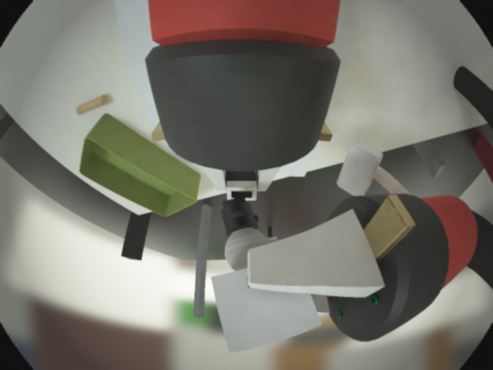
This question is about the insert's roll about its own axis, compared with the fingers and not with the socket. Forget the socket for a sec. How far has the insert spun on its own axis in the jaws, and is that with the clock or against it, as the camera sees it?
7.1 degrees against the clock
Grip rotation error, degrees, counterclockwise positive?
+7.1°
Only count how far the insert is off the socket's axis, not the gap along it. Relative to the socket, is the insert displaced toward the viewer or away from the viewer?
Toward the viewer
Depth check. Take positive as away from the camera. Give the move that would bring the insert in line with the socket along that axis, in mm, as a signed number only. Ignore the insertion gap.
+8.0
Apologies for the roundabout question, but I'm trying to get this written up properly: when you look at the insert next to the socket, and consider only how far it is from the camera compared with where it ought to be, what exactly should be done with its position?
Move it farther from the camera
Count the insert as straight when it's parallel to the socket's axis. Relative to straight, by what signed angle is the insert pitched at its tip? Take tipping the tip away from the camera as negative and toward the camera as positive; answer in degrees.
+8.3°
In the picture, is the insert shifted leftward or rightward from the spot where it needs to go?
It's shifted leftward.
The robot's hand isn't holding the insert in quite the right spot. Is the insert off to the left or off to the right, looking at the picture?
It's off to the left.
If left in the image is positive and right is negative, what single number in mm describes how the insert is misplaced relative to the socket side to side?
+5.0 mm
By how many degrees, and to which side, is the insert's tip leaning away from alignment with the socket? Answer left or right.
14.4 degrees, left
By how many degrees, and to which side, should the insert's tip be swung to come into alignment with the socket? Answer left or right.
14.4 degrees, right
